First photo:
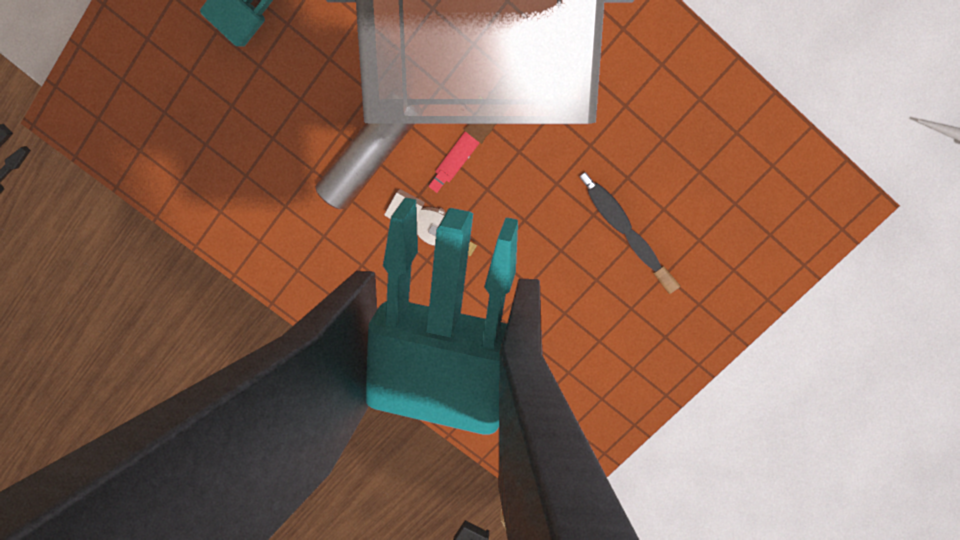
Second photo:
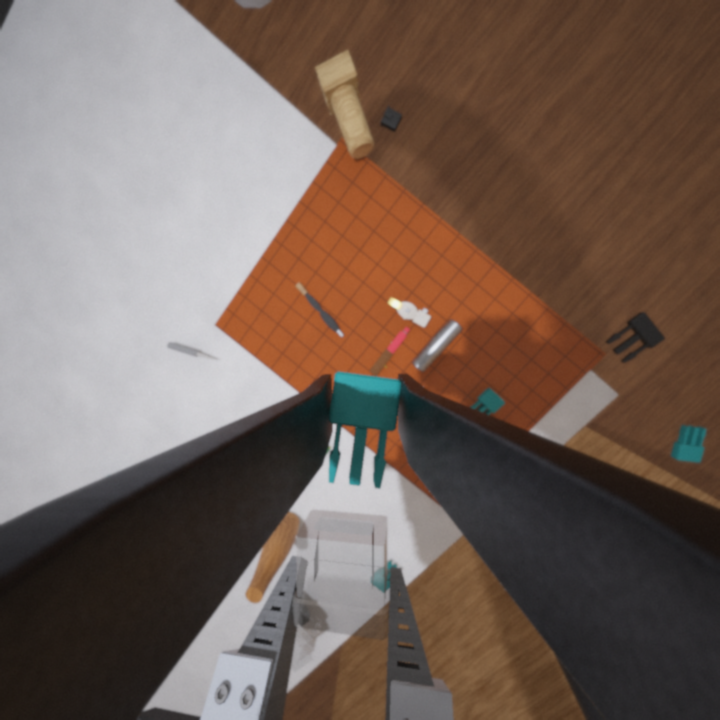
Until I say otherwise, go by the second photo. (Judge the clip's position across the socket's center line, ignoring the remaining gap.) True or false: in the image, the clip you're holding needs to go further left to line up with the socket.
True
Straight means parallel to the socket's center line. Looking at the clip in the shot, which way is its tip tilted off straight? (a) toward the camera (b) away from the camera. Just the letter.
a
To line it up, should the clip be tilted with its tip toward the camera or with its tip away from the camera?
Tilt it 6° with its tip away from the camera.
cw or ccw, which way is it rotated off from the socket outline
ccw
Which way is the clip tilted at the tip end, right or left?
Left
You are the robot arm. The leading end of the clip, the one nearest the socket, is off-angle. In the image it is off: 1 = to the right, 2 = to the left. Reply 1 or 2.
2
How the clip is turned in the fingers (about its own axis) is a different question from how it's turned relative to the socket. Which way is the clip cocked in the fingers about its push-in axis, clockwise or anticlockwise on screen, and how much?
anticlockwise, 4°
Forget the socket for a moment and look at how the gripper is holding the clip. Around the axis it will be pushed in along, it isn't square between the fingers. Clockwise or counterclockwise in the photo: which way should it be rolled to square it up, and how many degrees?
clockwise, 4 degrees
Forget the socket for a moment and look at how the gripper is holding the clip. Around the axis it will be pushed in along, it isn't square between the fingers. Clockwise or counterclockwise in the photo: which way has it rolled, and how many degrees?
counterclockwise, 4 degrees
